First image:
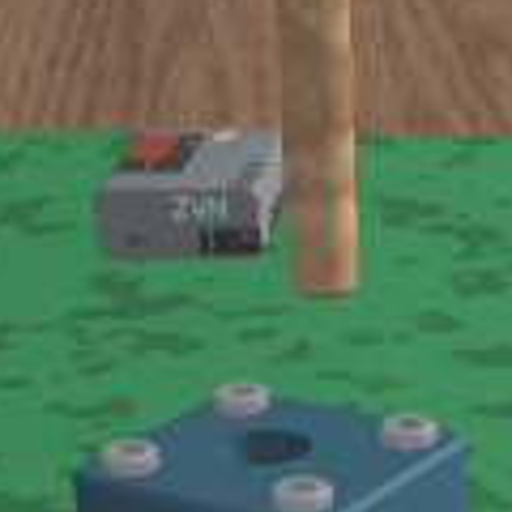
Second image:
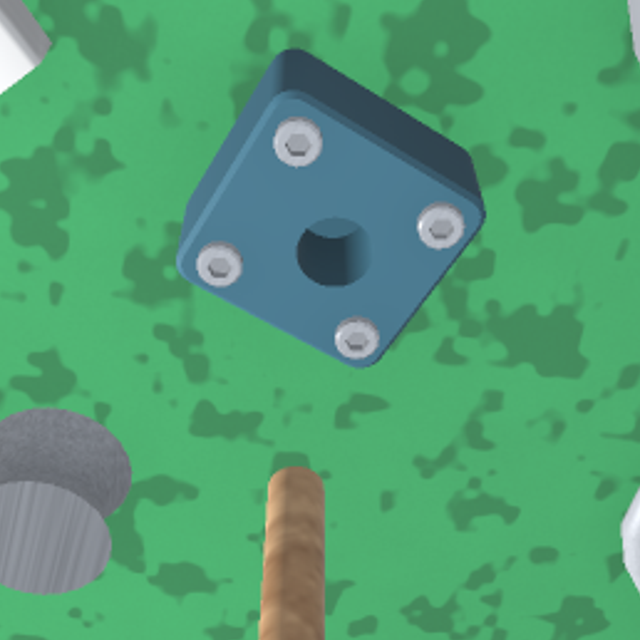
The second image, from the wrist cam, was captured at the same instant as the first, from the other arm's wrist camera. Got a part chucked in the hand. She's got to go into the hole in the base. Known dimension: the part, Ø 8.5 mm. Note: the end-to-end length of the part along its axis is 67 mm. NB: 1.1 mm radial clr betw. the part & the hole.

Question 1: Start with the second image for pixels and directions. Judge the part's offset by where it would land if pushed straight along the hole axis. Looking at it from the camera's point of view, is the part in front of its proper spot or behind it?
behind
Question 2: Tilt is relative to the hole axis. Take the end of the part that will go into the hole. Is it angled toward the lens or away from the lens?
Away from the lens
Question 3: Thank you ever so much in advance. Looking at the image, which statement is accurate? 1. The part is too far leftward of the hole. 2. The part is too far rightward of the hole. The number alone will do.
1
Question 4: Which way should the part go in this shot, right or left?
It should go right.
